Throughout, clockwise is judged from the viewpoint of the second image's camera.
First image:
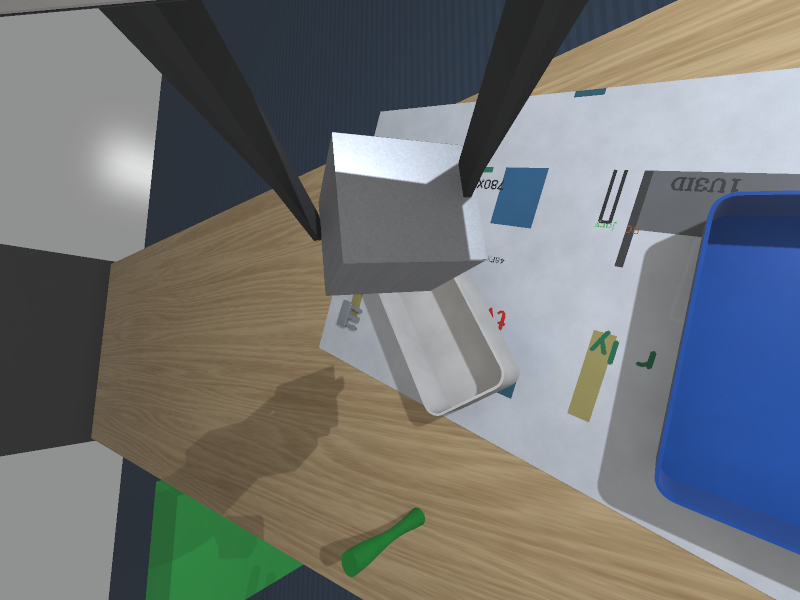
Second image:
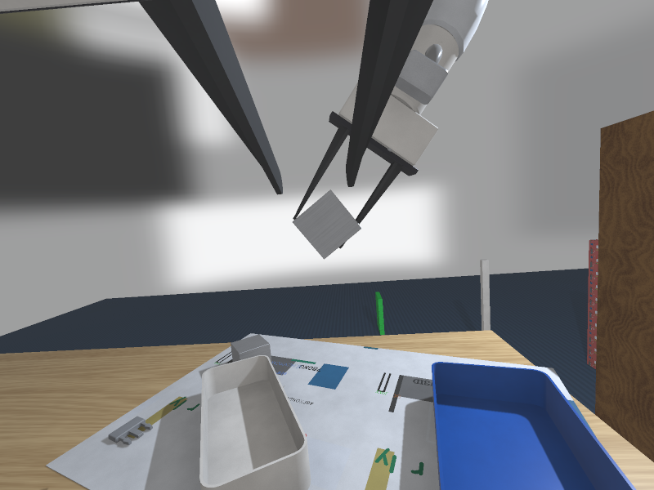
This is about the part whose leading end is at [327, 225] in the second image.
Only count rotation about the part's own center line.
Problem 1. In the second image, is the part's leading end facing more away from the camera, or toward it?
toward
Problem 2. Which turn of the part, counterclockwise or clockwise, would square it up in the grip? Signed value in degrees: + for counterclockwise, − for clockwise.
18
